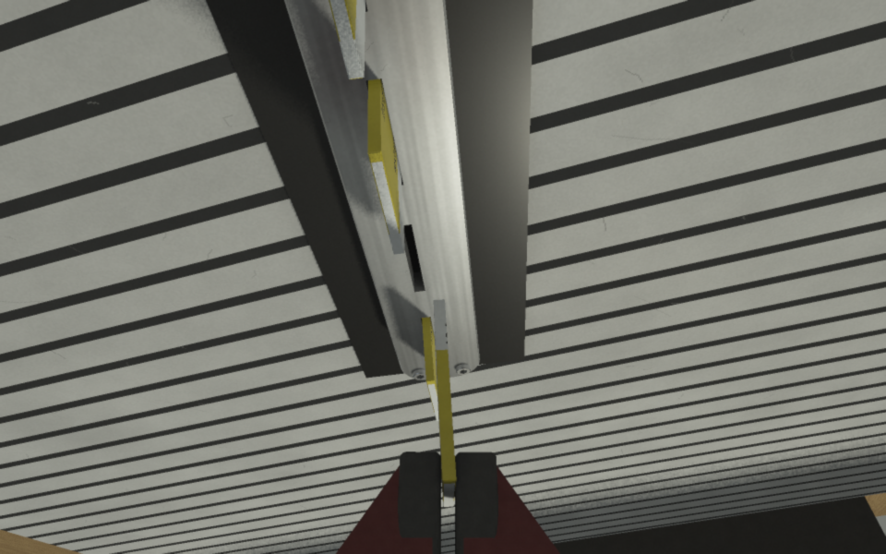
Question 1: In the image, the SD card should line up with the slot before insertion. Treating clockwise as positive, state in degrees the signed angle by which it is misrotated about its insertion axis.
+5°
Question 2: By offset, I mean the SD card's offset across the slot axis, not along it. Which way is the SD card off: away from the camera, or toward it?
toward
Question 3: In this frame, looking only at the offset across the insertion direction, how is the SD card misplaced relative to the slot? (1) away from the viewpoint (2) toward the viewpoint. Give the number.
2
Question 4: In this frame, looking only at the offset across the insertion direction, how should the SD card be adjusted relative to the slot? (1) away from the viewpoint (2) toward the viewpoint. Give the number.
1
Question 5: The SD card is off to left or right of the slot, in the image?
Right
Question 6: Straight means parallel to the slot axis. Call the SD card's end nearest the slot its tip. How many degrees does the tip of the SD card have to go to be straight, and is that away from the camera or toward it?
8°, away from the camera
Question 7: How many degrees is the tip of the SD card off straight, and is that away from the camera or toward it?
8°, toward the camera
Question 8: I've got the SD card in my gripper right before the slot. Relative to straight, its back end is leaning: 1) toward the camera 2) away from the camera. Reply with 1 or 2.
2
